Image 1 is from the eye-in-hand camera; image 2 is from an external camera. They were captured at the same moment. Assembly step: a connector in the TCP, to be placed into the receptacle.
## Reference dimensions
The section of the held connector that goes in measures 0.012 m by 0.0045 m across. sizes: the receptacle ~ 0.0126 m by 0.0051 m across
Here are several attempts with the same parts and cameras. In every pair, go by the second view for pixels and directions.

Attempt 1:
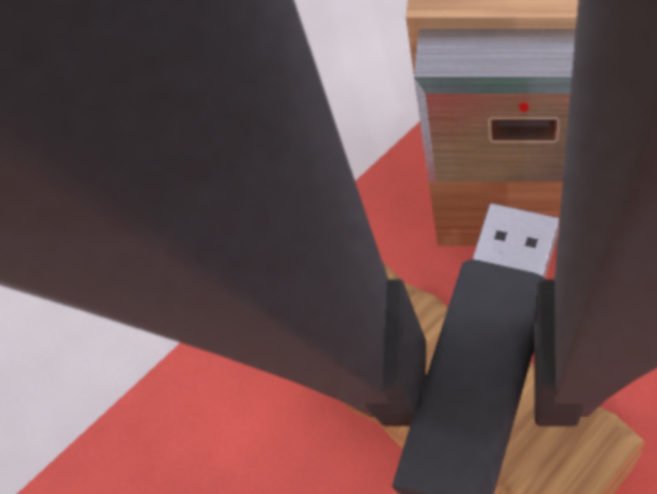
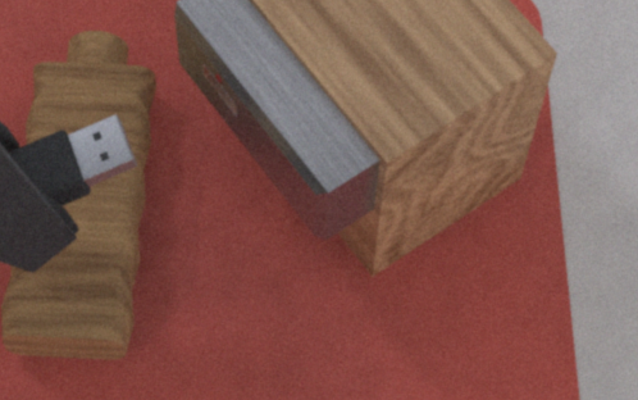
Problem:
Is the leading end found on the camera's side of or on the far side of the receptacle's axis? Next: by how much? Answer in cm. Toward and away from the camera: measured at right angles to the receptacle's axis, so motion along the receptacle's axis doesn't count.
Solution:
camera's side, 0.28 cm
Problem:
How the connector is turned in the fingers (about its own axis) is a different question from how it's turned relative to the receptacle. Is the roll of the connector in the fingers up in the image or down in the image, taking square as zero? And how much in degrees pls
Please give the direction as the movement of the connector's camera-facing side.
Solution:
up, 2°
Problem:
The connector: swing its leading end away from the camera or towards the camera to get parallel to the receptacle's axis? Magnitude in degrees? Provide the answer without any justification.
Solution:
away, 17°
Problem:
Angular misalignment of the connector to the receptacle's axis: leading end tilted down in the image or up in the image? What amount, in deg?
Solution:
down, 8°
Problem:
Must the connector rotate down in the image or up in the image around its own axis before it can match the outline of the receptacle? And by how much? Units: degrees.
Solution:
0°
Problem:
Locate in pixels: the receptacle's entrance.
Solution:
(219, 89)
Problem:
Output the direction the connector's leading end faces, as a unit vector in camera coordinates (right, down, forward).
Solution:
[0.92, -0.39, -0.04]

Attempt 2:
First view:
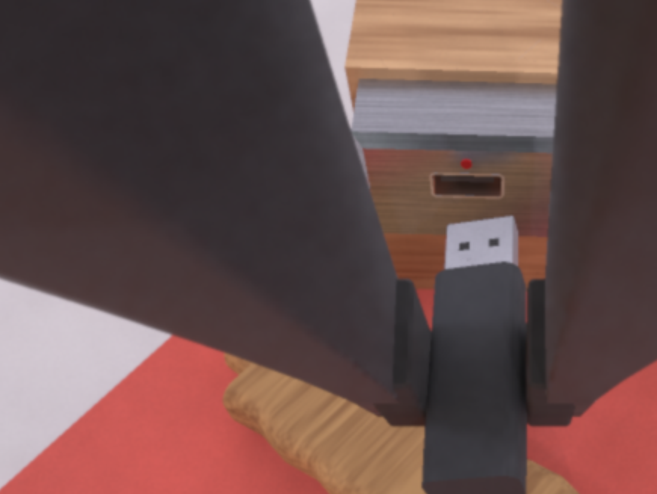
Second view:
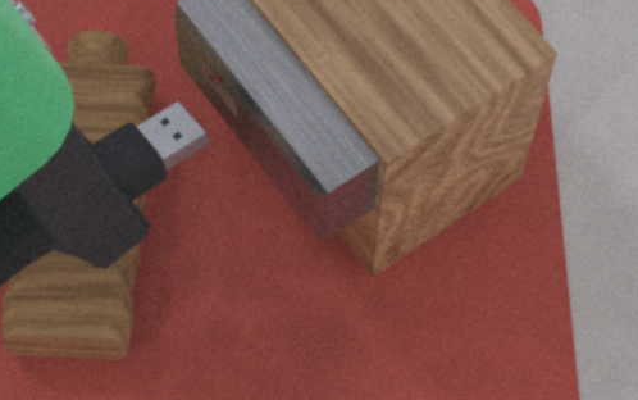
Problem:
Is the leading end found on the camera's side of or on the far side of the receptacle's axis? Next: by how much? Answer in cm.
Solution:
camera's side, 0.04 cm
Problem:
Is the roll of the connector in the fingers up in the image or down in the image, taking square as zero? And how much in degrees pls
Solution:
up, 11°
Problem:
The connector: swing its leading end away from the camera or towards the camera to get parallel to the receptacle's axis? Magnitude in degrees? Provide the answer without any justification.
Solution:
0°
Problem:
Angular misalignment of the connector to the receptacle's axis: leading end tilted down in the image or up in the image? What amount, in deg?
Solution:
0°
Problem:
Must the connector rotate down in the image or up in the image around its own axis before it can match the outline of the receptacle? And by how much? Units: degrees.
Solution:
down, 13°
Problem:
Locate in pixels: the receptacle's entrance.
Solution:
(219, 89)
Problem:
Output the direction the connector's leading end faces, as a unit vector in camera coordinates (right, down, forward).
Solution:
[0.82, -0.51, 0.24]

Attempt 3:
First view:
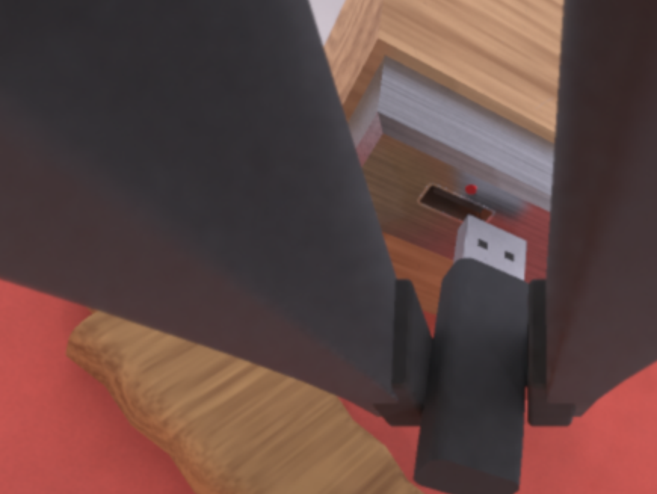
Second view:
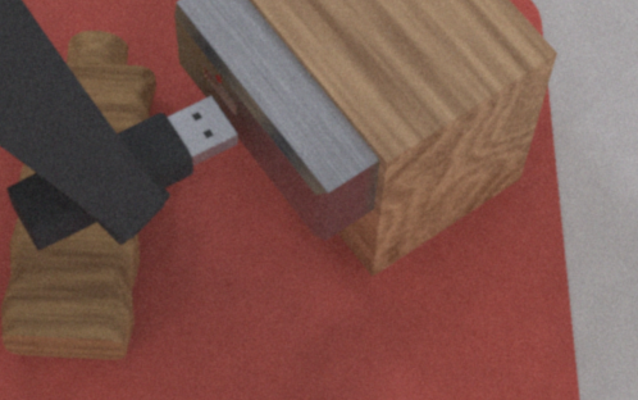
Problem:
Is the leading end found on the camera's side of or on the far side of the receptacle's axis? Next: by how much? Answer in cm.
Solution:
camera's side, 0.37 cm
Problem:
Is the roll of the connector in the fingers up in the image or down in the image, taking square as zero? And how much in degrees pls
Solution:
down, 30°
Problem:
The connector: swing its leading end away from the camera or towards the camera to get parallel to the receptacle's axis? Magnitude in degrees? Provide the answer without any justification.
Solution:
0°
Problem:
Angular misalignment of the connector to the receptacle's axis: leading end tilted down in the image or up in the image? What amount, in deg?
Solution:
down, 5°
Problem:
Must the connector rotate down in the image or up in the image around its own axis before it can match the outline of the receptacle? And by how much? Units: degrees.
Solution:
down, 3°
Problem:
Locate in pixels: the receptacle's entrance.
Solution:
(219, 89)
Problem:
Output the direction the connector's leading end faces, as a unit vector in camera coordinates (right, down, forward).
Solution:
[0.87, -0.43, 0.24]

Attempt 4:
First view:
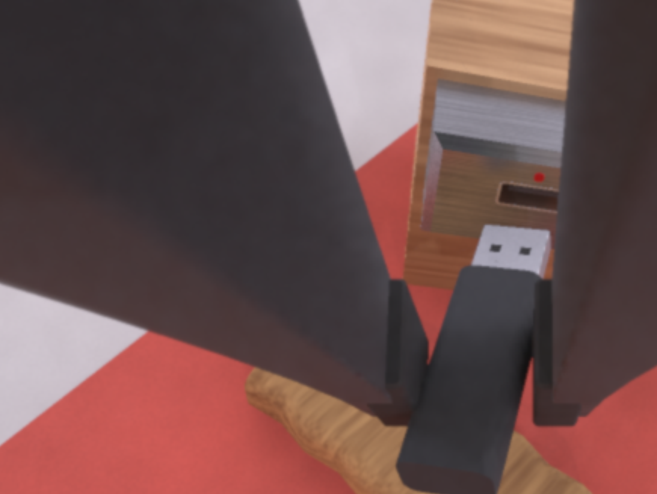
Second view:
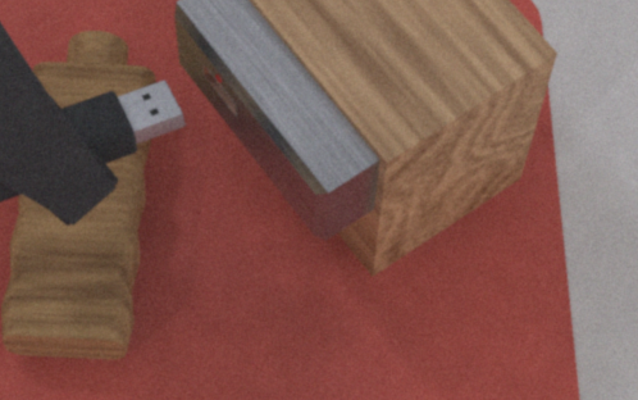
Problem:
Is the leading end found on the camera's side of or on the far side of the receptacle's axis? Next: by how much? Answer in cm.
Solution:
far side, 0.10 cm
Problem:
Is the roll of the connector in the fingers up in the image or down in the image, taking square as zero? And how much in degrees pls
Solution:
up, 4°
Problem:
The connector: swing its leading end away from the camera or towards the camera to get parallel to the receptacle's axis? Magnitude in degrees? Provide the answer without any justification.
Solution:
away, 5°
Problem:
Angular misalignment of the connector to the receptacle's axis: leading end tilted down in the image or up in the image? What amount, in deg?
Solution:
down, 11°
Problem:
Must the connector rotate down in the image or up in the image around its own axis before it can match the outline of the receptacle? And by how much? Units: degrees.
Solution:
down, 16°
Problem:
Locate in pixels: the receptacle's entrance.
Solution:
(219, 89)
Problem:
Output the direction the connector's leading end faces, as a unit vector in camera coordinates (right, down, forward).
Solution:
[0.92, -0.34, 0.17]

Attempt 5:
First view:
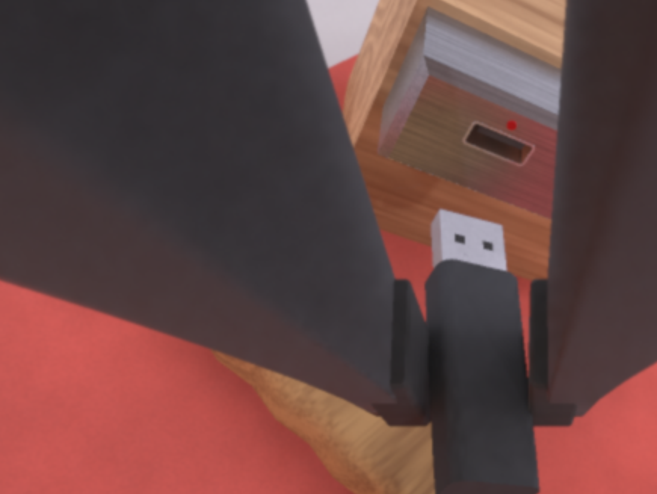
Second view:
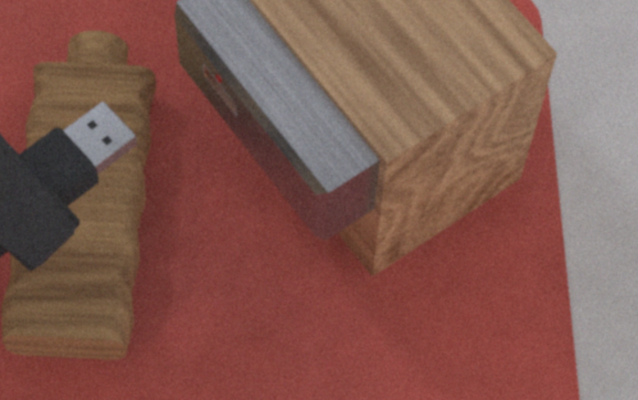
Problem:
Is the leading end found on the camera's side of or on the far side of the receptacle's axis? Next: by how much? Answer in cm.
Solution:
far side, 0.27 cm
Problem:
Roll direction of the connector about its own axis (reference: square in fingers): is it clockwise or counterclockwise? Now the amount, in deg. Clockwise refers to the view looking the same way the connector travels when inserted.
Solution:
clockwise, 27°
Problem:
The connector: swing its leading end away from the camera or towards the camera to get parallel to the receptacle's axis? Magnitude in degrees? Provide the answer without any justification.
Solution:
towards, 3°
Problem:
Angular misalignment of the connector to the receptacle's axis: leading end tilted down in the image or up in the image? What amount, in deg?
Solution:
up, 5°
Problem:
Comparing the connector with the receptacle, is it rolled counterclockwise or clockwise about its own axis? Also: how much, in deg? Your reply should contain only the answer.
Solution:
counterclockwise, 1°
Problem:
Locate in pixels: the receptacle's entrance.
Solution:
(219, 89)
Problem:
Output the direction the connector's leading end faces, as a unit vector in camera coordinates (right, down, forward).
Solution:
[0.76, -0.59, 0.28]

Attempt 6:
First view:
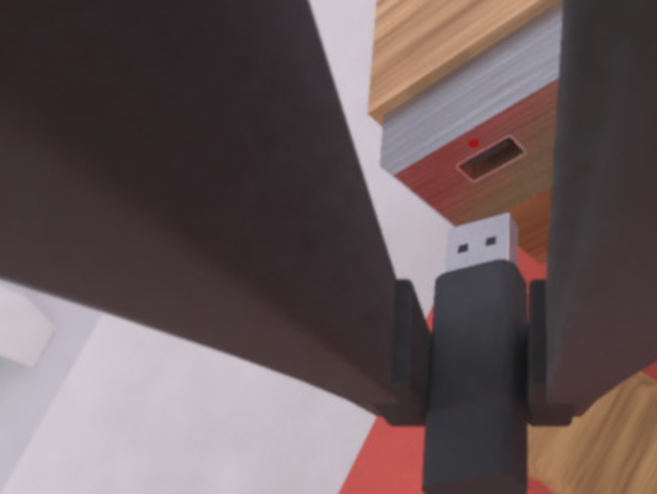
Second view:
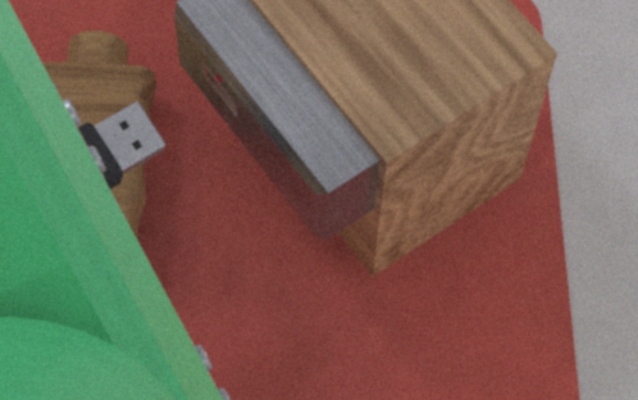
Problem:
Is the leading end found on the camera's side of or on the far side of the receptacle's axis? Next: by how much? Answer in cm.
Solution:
camera's side, 0.25 cm
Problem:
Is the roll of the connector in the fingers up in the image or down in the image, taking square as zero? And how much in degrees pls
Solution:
up, 21°
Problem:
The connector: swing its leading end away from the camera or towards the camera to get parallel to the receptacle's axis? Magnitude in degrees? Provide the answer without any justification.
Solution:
towards, 3°
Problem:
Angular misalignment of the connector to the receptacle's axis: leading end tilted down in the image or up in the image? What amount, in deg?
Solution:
down, 1°
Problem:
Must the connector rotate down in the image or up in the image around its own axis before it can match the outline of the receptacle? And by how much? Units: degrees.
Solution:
up, 14°
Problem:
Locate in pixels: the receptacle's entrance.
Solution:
(219, 89)
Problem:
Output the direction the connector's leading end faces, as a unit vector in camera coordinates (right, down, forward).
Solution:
[0.82, -0.49, 0.29]
